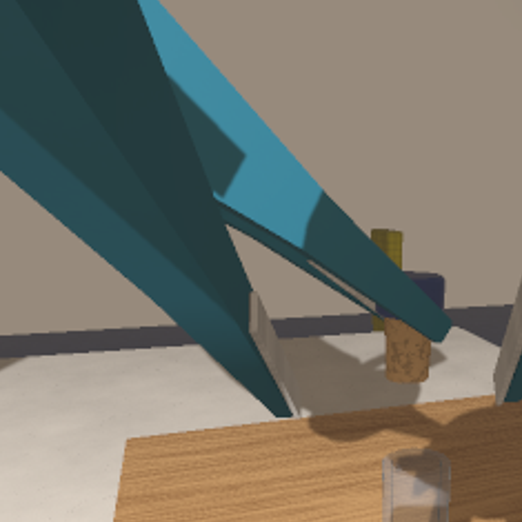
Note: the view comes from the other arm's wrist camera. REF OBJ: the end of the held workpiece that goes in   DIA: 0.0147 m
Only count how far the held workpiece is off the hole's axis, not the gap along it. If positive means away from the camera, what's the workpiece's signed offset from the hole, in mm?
+13.1 mm

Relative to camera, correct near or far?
Near

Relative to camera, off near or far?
Far

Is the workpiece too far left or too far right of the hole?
left

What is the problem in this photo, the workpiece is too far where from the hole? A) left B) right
A

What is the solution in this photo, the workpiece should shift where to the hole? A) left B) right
B
